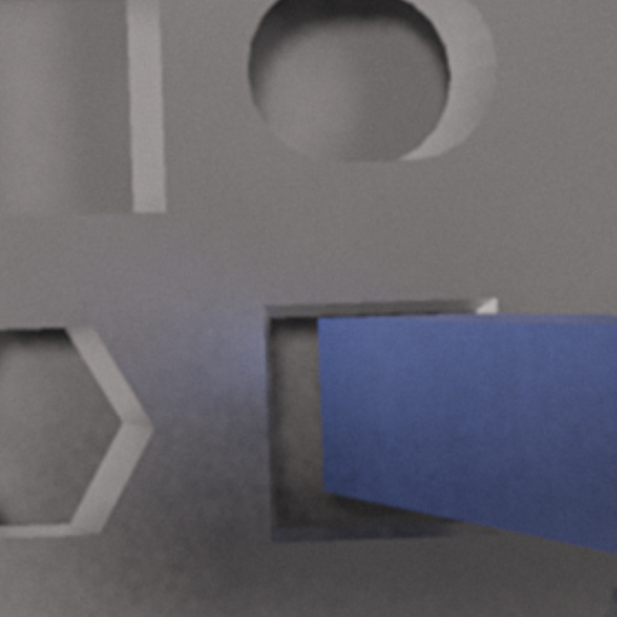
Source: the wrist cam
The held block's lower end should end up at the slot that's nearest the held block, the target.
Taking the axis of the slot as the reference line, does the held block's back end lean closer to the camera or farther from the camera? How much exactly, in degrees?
0°
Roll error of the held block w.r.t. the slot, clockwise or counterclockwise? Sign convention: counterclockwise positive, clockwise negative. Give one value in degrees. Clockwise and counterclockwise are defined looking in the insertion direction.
0
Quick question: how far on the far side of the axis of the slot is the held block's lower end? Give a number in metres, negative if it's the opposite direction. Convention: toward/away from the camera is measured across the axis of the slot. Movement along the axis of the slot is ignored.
+0.0012
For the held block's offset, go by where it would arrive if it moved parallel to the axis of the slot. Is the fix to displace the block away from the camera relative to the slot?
No
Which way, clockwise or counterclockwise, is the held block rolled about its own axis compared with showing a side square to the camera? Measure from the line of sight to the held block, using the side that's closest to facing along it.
counterclockwise
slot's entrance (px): x=384, y=420
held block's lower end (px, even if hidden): x=399, y=401
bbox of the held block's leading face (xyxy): [322, 323, 475, 479]
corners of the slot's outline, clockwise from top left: x=276, y=317, x=484, y=310, x=491, y=523, x=283, y=530
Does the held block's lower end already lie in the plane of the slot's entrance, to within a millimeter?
yes
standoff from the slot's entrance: 0.0001 m
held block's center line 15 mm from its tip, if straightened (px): x=502, y=412
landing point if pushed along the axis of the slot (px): x=398, y=401
